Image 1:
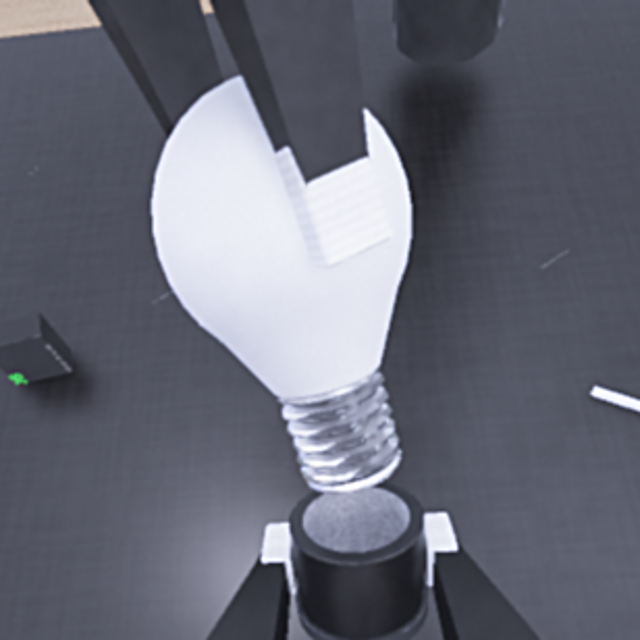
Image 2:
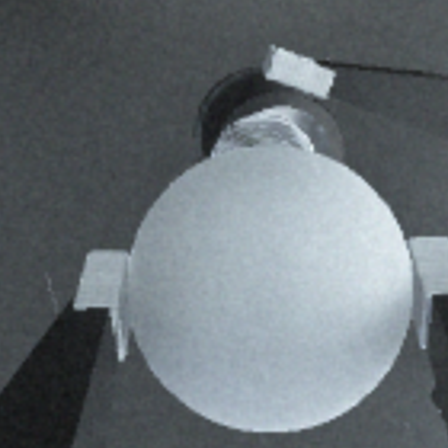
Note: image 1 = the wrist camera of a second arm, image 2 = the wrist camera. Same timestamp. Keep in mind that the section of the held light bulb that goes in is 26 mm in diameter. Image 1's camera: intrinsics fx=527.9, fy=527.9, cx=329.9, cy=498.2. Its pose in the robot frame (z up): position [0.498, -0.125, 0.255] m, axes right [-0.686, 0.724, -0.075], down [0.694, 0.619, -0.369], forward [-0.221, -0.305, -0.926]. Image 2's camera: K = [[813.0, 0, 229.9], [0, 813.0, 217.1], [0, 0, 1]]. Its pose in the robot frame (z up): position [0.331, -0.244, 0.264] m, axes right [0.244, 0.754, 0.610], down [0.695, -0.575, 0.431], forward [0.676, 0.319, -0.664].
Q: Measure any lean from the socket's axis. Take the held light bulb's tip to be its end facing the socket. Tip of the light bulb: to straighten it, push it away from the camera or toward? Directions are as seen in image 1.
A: Away

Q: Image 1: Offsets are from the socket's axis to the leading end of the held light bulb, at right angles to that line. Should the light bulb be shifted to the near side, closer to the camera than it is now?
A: Yes

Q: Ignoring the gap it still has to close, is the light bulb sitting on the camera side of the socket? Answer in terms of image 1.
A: No

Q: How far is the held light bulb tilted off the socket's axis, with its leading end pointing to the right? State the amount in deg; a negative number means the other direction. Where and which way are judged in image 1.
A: 11

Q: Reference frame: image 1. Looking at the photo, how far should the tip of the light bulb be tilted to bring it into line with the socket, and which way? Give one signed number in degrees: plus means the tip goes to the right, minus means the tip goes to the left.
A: -11°
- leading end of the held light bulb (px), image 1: [353, 469]
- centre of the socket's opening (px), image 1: [355, 516]
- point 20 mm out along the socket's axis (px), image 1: [351, 450]
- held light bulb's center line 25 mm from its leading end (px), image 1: [327, 377]
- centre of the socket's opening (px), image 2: [279, 159]
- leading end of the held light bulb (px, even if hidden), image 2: [263, 161]
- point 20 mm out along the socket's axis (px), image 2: [295, 181]
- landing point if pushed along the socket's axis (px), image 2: [256, 151]
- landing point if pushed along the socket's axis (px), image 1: [355, 501]

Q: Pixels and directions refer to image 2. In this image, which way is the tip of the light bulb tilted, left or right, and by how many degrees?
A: Right, 9 degrees

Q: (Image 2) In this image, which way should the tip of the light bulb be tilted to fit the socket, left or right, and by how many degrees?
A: Left, 9 degrees
